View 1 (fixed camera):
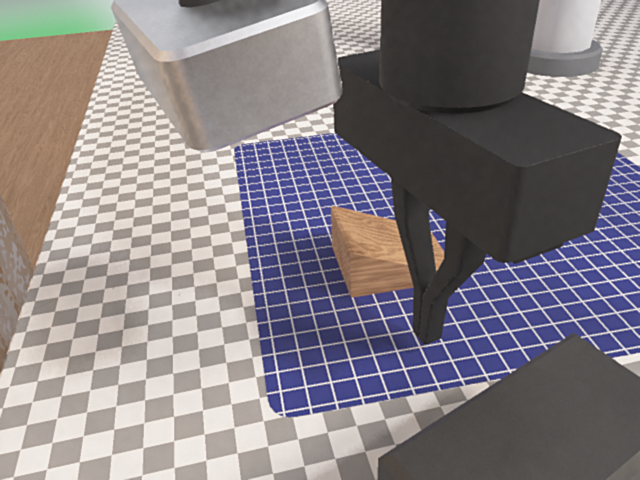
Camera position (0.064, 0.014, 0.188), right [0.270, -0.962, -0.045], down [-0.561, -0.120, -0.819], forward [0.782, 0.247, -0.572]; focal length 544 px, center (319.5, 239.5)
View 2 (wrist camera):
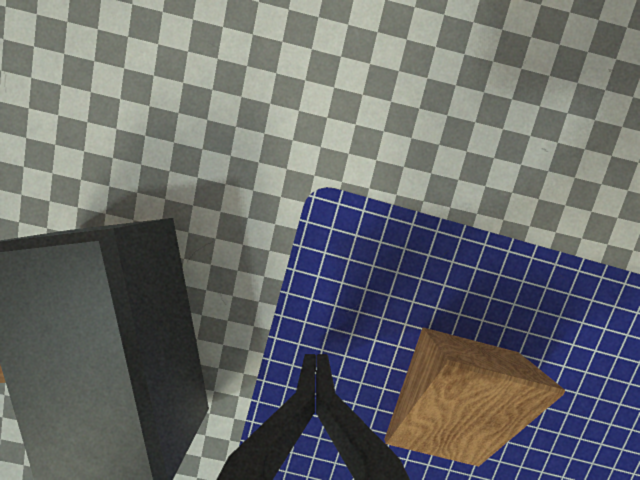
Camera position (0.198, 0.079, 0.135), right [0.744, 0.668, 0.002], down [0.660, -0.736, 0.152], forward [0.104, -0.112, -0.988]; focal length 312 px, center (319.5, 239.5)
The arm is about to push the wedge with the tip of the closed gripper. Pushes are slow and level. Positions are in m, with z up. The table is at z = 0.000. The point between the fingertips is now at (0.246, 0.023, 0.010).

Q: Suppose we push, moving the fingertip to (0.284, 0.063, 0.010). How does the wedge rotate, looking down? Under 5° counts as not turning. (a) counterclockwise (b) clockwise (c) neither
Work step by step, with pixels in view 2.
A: The push goes from (316, 364) to (443, 355).
In view 2, it goes mostly right.
The center of mass is at (464, 394).
The push's line passes above the center of mass.
Pushing right, above the center of mass, turns it clockwise.
Answer: b

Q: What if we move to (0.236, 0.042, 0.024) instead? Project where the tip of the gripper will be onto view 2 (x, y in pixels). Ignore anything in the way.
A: (329, 332)
